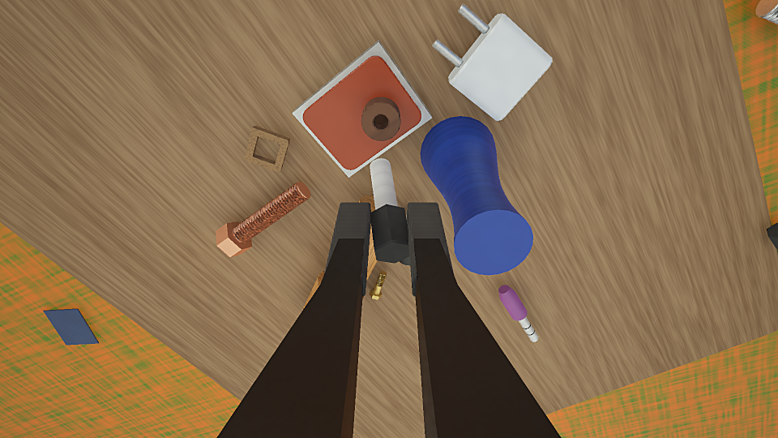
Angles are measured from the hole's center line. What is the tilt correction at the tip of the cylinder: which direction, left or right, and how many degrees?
Right, 8.1°

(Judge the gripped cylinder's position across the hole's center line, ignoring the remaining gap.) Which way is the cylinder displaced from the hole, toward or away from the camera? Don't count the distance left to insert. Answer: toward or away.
toward

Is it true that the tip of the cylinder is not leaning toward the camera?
No

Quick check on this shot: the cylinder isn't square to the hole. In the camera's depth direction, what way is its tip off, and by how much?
Toward the camera, 20.5°
